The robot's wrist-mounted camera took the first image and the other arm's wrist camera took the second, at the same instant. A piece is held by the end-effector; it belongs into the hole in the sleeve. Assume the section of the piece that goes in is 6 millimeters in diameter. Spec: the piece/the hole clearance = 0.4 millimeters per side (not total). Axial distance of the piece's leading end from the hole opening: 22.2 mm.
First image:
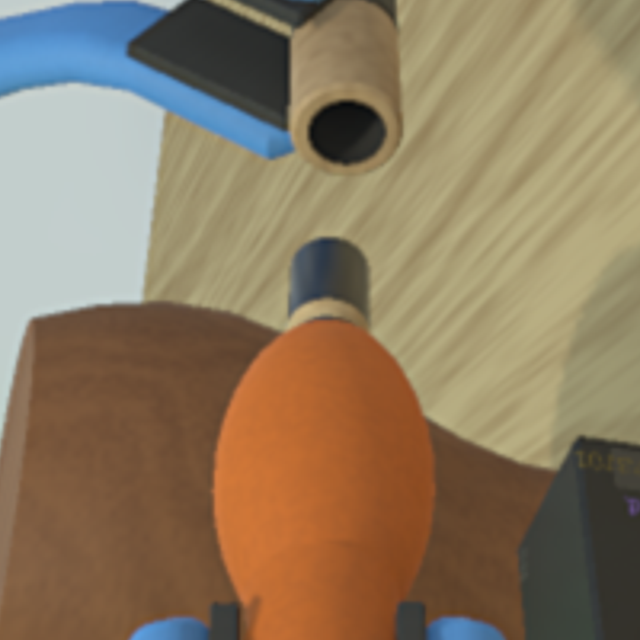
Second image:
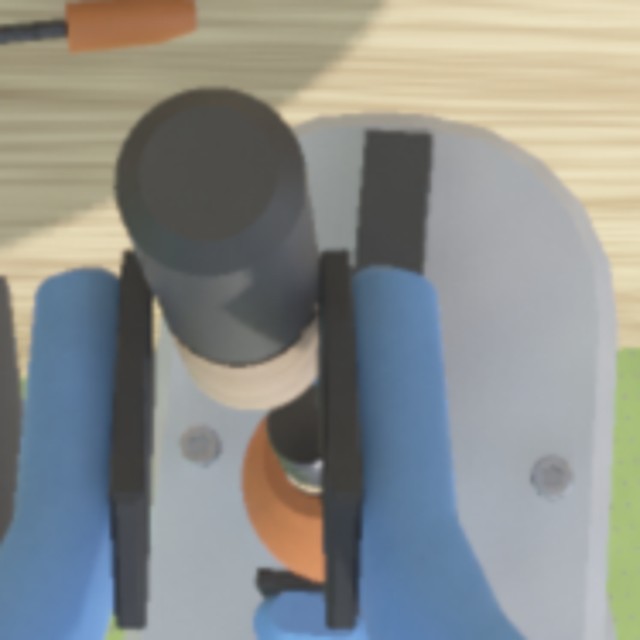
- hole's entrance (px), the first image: (346, 132)
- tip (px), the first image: (329, 267)
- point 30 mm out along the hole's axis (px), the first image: (350, 360)
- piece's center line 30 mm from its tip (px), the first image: (323, 528)
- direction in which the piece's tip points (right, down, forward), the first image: [0.02, -0.57, 0.82]
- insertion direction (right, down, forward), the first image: [0.00, -0.61, 0.79]
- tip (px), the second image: (306, 424)
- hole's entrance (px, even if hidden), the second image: (253, 334)
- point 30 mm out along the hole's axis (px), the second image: (277, 418)
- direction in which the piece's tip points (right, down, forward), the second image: [-0.11, -0.39, -0.91]
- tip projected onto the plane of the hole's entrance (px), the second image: (293, 363)
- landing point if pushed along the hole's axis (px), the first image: (328, 106)
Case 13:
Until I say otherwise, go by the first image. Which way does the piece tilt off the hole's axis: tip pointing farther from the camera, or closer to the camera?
farther
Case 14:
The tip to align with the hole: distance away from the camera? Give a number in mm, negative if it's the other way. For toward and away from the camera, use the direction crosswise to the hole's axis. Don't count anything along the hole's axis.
+2.7
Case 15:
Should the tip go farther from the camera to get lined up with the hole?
yes
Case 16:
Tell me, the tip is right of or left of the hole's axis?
left
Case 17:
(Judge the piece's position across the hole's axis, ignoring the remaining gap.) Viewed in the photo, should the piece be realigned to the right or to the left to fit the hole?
Right
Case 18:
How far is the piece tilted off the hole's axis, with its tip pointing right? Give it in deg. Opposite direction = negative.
+1.0
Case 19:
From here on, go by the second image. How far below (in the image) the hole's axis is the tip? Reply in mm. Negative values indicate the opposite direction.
+1.8
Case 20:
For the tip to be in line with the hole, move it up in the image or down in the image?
up
